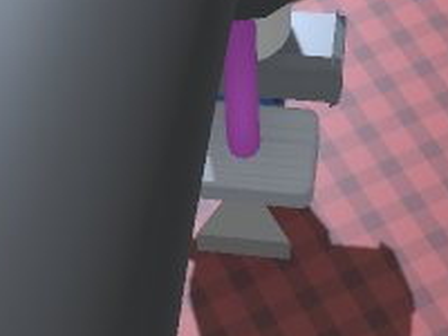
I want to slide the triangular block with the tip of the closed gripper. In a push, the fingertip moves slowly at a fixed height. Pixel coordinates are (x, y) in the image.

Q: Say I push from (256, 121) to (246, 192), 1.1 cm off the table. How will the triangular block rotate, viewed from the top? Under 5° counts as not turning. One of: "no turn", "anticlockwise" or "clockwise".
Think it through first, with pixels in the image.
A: In the image, it goes mostly down.
The center of mass is at (243, 224).
The push's line passes through the center of mass.
Pushing down, through the center of mass, slides it with almost no turn.
Answer: no turn
